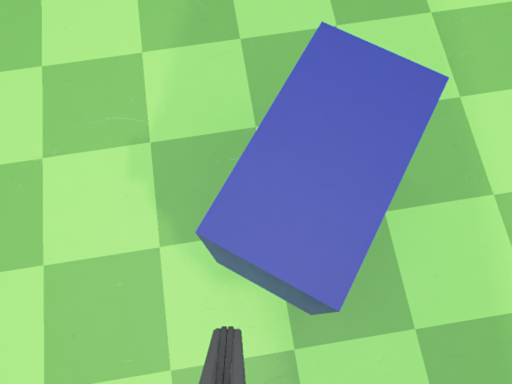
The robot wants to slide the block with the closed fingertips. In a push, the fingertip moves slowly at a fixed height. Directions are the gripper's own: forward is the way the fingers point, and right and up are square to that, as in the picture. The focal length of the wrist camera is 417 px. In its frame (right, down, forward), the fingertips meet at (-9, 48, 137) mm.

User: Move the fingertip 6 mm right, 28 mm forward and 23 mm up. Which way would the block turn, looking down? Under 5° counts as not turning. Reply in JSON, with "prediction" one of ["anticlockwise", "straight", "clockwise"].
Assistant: {"prediction": "clockwise"}

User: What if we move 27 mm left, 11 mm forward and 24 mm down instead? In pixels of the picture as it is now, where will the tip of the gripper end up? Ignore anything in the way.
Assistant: (161, 352)
